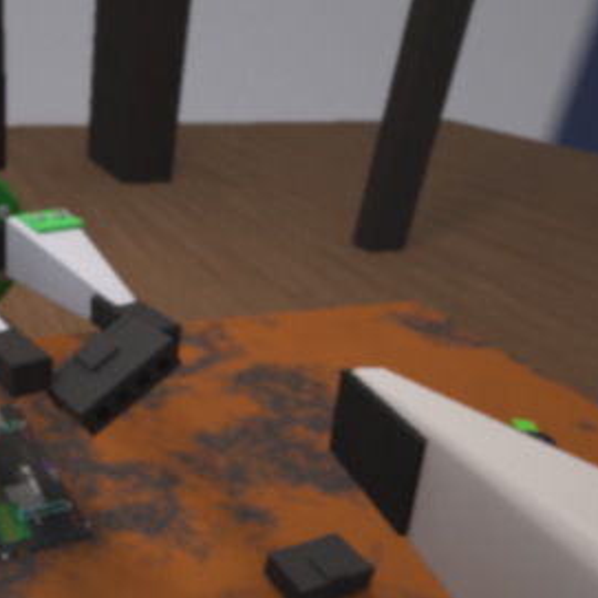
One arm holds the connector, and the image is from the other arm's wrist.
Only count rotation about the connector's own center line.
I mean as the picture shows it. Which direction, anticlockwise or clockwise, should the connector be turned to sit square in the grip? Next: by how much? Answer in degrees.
28.6 deg clockwise
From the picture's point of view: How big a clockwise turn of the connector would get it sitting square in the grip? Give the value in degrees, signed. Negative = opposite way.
28.6
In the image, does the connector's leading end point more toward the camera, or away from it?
toward
